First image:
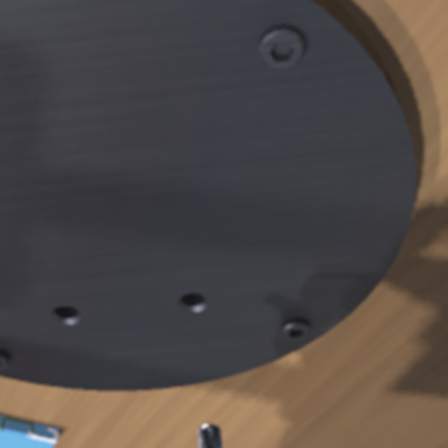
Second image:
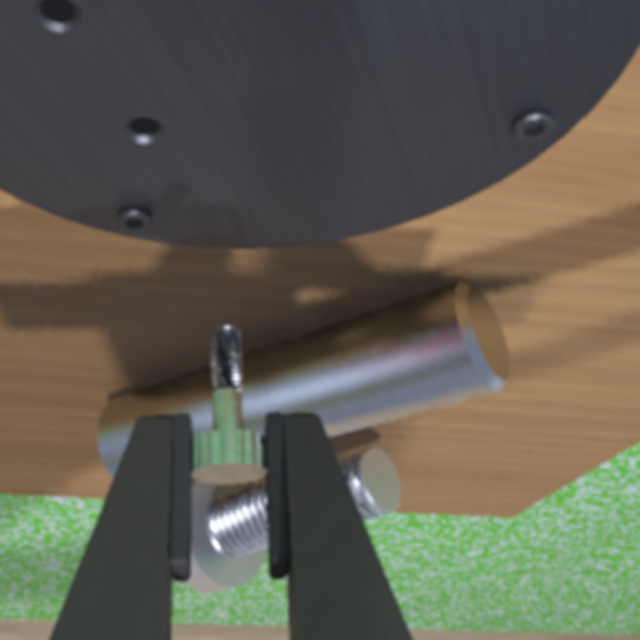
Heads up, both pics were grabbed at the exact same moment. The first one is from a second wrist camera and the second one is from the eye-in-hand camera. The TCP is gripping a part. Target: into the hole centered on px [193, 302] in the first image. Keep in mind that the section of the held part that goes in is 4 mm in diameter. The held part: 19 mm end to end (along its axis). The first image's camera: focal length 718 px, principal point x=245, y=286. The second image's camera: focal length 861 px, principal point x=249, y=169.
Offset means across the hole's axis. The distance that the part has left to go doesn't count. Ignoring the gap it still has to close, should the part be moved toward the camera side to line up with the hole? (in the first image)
No
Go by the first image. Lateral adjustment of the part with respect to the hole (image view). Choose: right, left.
Left
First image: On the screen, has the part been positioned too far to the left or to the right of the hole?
It has been positioned too far to the right.
